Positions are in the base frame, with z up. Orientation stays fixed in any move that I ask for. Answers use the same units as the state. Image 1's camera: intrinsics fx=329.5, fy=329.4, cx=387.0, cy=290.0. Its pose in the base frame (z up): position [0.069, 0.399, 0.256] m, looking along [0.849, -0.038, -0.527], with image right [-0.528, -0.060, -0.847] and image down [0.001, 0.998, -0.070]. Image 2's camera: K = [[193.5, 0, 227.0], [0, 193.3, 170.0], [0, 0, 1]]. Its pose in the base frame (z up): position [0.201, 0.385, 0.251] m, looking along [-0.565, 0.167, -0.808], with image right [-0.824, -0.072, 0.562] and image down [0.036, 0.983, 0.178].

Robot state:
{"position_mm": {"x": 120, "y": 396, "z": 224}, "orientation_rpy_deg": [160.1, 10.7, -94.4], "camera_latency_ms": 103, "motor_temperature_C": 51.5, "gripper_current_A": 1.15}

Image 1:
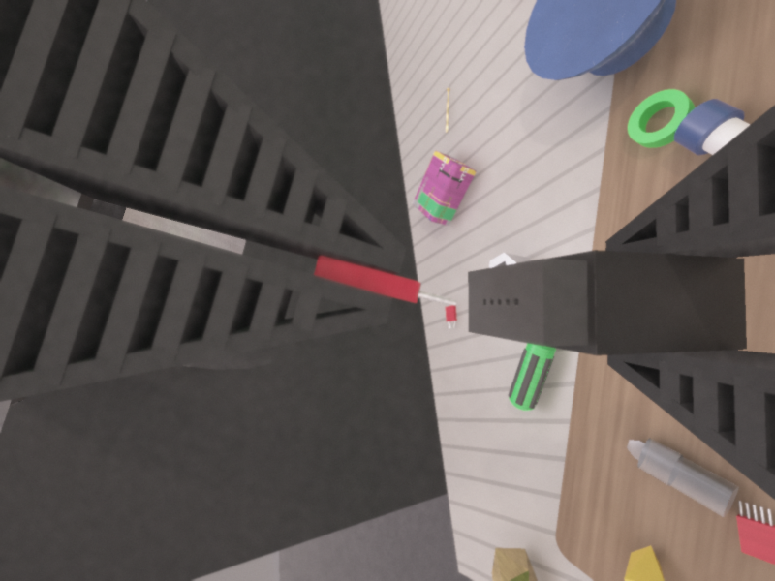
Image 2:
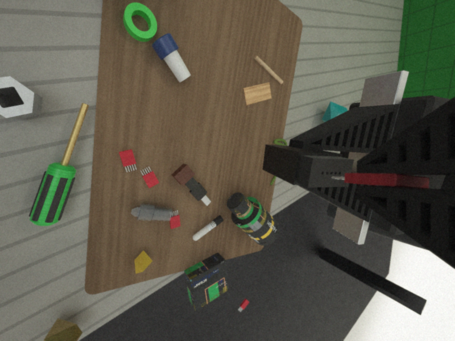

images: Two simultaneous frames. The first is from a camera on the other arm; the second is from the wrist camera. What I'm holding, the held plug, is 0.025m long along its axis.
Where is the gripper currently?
{"x": 120, "y": 396, "z": 224}
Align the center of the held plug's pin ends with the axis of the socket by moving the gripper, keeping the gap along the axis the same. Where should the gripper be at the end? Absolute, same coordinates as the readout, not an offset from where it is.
{"x": 117, "y": 396, "z": 225}
